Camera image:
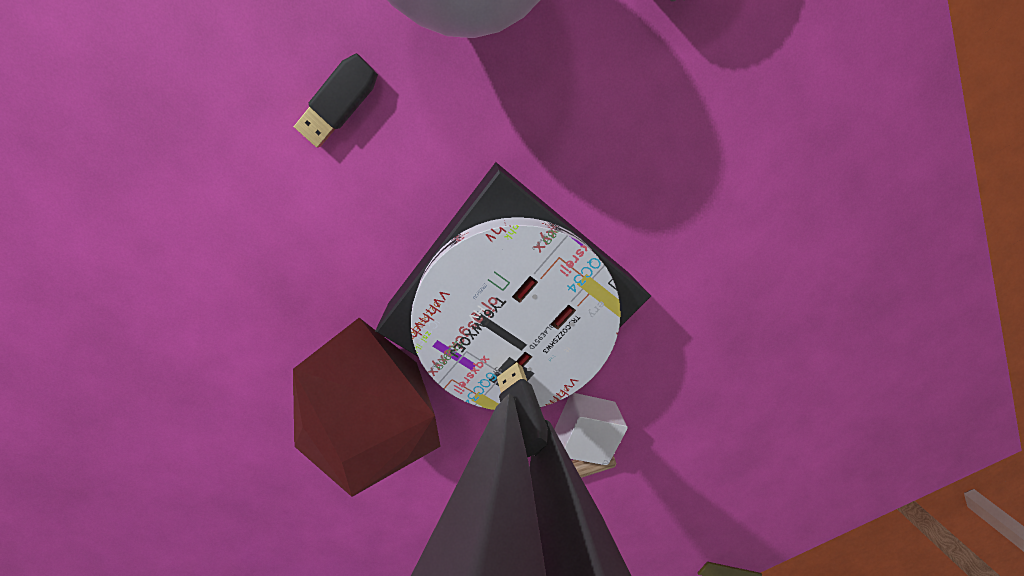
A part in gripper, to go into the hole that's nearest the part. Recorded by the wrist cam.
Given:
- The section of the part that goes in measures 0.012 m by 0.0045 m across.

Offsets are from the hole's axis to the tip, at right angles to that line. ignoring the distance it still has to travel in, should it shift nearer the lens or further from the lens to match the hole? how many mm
nearer the lens, 3 mm
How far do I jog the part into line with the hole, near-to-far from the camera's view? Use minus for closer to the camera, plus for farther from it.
-3 mm
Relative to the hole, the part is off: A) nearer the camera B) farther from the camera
B
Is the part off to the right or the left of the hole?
It's off to the left.
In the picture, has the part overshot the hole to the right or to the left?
It has overshot to the left.
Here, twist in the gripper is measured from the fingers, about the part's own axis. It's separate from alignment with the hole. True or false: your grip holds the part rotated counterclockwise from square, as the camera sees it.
False
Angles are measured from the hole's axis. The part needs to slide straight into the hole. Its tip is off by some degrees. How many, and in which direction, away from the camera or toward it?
9 degrees, toward the camera.
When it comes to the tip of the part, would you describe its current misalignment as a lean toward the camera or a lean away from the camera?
Toward
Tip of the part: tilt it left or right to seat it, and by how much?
Right by 7°
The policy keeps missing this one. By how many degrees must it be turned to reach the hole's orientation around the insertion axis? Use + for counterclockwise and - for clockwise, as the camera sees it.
12°
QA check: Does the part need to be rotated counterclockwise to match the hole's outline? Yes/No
Yes
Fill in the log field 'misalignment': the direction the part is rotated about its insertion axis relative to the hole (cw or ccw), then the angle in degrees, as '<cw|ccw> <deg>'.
cw 12
